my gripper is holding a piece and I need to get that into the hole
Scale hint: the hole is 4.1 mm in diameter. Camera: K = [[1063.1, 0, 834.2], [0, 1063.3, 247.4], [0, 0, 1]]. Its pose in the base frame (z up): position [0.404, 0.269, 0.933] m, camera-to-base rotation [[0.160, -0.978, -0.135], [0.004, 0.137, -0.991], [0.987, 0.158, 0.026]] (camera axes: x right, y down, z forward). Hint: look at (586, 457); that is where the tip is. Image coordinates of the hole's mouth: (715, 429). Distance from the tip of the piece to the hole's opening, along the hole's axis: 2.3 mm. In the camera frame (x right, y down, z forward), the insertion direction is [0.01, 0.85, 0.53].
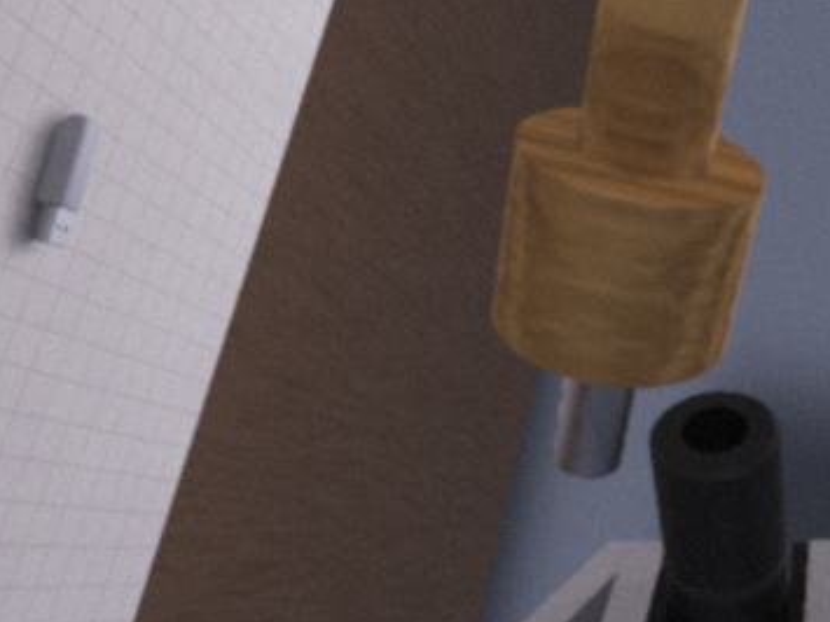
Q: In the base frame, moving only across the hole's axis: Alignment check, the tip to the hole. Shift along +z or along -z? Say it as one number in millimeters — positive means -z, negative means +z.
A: -6
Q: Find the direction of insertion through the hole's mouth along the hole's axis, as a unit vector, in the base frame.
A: [-0.90, -0.41, 0.15]
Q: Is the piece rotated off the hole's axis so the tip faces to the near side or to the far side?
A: Near side
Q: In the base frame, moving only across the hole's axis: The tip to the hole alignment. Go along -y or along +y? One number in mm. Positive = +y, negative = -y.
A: -4
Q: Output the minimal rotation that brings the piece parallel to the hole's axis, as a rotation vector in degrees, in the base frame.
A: [-5, 13, 9]
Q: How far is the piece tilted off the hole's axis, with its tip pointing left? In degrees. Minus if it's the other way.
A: 16
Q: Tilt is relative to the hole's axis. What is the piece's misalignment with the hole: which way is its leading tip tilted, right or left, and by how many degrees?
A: Left, 16 degrees
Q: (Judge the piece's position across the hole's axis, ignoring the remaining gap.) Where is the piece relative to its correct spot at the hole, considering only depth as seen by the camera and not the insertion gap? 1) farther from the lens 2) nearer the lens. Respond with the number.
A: 2
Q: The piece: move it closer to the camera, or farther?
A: Farther
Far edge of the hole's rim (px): (710, 407)
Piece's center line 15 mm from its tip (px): (633, 208)
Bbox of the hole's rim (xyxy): [680, 406, 749, 453]
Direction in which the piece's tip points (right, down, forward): [-0.25, 0.89, 0.40]
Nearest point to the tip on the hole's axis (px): (712, 399)
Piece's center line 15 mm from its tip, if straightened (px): (543, 219)
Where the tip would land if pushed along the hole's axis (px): (591, 488)
